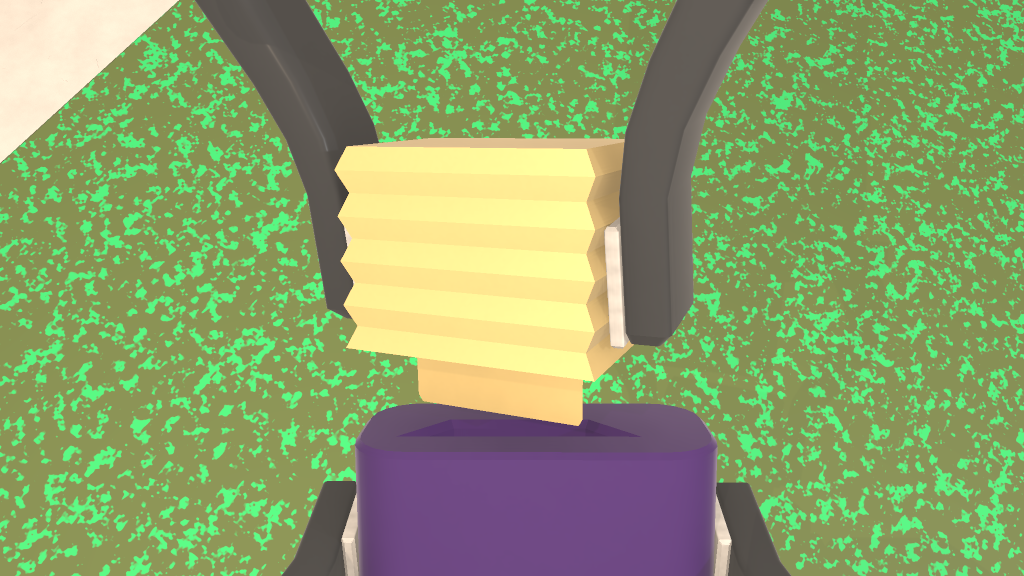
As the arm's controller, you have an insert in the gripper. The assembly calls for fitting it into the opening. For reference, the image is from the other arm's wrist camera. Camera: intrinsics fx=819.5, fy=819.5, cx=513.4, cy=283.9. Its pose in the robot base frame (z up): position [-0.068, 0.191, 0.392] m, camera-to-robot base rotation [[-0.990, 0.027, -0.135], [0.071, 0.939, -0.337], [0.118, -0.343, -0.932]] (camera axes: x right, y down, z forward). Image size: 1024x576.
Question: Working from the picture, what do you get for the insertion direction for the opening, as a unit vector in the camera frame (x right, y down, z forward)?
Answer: [0.01, 0.99, 0.15]
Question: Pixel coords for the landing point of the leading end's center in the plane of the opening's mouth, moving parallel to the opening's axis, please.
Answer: (503, 424)
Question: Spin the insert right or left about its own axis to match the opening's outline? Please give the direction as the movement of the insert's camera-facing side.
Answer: Right
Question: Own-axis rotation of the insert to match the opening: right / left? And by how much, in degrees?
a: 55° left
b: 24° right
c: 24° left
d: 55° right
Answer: b
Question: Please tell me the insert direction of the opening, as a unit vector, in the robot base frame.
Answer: [0.00, 0.88, -0.48]
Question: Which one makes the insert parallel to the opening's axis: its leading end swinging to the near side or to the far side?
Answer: Near side
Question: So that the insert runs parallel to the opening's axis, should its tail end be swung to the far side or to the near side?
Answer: Far side
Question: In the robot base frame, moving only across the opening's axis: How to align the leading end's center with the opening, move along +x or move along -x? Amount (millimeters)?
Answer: -x, 1.9 mm
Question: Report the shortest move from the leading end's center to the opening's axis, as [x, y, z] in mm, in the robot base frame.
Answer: [-1.9, 0.8, 1.5]
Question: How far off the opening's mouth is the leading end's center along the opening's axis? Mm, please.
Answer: 2.3 mm
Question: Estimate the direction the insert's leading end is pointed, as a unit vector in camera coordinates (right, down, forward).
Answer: [0.02, 0.97, 0.22]
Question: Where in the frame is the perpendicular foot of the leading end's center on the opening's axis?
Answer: (519, 411)
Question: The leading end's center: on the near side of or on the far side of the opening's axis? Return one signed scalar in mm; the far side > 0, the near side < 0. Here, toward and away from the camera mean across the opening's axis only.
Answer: 1.5
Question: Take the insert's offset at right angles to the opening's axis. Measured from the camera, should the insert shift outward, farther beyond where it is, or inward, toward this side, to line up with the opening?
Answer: Inward
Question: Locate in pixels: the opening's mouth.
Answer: (519, 427)
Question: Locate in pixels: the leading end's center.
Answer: (503, 408)
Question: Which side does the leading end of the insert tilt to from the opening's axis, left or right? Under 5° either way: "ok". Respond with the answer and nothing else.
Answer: ok
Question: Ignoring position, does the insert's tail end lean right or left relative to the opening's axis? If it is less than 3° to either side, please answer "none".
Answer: none
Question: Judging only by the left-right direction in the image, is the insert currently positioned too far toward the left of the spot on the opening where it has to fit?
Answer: Yes
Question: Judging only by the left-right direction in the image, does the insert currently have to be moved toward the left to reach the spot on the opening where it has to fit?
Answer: No
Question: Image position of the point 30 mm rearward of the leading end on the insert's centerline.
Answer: (498, 188)
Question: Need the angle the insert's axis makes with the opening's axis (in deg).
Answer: 4°
